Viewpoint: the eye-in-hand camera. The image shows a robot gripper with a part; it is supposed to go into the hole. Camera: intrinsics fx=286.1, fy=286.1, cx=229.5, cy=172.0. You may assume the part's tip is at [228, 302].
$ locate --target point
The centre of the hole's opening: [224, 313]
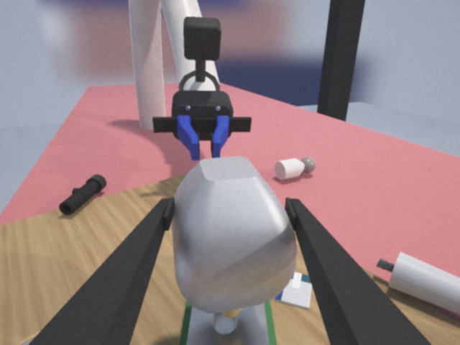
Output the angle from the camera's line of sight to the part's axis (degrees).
42°

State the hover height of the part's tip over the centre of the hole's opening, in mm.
9.4 mm

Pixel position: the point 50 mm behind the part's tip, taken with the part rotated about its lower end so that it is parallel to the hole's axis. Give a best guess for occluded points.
[228, 222]

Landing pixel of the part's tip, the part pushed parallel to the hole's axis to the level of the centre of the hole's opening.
[228, 315]

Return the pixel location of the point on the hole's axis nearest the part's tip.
[224, 300]

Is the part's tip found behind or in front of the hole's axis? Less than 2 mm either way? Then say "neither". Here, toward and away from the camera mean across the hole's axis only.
neither

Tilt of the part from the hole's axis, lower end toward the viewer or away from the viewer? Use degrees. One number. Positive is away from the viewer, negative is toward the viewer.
0

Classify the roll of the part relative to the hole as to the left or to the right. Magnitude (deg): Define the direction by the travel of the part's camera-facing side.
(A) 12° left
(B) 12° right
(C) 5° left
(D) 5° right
B

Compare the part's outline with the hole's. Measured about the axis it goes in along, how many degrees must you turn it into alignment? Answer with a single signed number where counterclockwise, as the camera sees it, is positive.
-12 degrees

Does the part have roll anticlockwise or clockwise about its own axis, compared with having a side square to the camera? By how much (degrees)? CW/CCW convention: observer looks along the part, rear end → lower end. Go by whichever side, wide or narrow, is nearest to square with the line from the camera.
Anticlockwise, 12°

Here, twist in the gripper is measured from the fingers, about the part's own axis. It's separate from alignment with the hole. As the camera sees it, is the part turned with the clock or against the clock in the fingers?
against

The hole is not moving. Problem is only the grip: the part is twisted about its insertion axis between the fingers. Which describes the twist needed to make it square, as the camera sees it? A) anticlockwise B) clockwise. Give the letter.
B
